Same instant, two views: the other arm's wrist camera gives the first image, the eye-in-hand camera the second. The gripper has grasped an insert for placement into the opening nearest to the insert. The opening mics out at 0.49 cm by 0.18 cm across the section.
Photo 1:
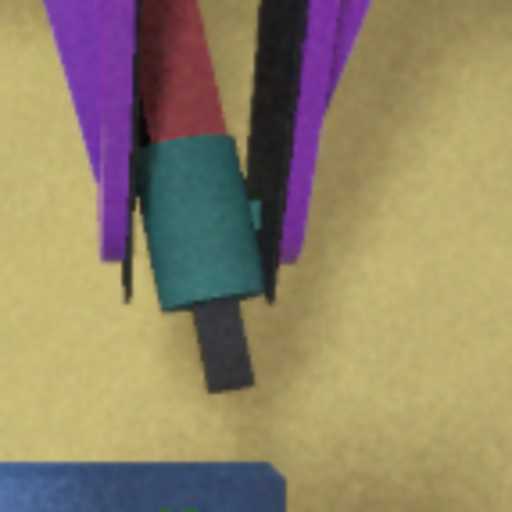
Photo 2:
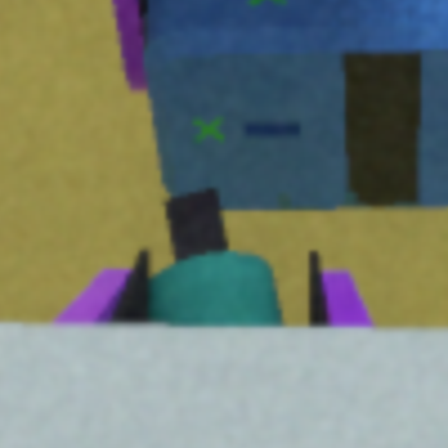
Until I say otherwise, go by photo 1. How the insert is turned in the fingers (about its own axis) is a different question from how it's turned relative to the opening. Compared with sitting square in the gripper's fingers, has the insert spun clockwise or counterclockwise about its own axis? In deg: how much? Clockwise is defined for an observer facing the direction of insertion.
Unclear from this view: probably between 5.0° counterclockwise and 38.0° counterclockwise. I'd look again from closer, or from another side.
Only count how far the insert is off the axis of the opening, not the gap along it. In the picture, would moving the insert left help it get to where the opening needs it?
Yes
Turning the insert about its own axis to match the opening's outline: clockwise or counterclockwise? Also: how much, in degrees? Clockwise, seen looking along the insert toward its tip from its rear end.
Can't tell exactly from this view: probably between 11.0° clockwise and 21.0° counterclockwise. A closer look or another angle would help.
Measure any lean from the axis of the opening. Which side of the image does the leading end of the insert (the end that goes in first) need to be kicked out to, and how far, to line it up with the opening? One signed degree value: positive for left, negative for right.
10.6°
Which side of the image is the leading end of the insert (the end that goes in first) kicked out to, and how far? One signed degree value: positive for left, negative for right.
-10.6°
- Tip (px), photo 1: [231, 390]
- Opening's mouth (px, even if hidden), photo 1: [163, 464]
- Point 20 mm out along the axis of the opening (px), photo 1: [161, 260]
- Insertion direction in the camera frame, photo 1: [0.00, 1.00, -0.01]
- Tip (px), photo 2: [191, 197]
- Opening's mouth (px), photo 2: [271, 129]
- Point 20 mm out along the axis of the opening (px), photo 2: [269, 324]
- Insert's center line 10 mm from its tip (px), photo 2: [209, 294]
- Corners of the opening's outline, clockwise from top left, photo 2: [243, 124], [299, 122], [300, 135], [244, 136]
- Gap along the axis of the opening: 7.2 mm
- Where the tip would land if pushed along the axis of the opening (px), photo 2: [194, 130]
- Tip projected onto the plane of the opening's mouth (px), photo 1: [232, 464]
